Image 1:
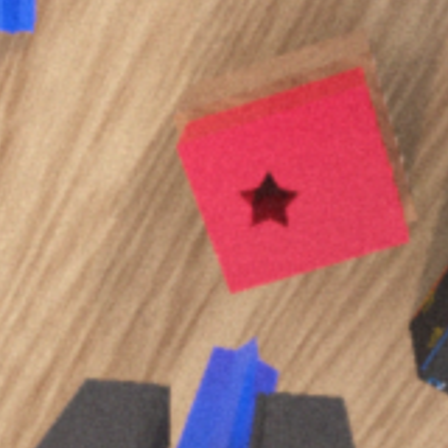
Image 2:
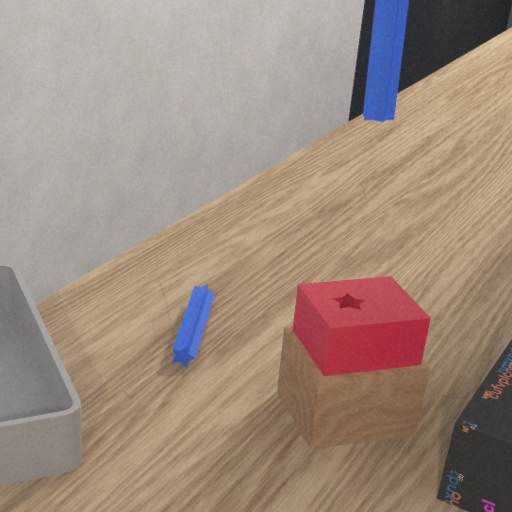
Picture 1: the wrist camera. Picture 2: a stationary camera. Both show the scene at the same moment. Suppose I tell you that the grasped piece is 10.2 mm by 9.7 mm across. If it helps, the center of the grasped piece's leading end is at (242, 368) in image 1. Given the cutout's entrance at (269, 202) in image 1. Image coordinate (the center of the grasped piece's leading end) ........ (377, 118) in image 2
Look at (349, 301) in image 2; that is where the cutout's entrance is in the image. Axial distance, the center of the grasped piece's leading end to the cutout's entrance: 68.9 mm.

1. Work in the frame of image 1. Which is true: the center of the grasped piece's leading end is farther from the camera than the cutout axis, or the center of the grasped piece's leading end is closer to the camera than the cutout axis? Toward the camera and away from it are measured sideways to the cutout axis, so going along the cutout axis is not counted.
farther
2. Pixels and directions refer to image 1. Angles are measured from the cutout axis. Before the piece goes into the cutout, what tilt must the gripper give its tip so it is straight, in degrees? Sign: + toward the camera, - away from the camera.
+6°
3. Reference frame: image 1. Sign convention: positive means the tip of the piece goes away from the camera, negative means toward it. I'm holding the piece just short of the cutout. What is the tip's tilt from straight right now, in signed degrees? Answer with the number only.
6
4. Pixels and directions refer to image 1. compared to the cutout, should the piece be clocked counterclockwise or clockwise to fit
counterclockwise
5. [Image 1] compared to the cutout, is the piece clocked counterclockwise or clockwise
clockwise
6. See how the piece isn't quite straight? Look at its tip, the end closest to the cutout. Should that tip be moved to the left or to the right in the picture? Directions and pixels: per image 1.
Left
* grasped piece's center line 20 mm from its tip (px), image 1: (229, 416)
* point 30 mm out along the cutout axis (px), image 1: (261, 251)
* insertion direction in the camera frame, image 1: [0.04, -0.44, 0.90]
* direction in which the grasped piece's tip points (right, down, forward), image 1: [0.05, -0.33, 0.94]
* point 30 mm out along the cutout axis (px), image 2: (360, 225)
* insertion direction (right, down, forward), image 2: [-0.06, 0.85, 0.52]
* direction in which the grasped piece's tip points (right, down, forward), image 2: [-0.05, 0.91, 0.42]
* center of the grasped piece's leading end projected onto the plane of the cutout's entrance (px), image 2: (348, 308)
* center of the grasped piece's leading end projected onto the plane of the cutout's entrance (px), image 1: (265, 224)
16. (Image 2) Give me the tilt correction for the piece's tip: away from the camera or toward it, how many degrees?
Away from the camera, 6°
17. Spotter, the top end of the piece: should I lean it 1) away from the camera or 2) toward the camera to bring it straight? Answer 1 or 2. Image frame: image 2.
2
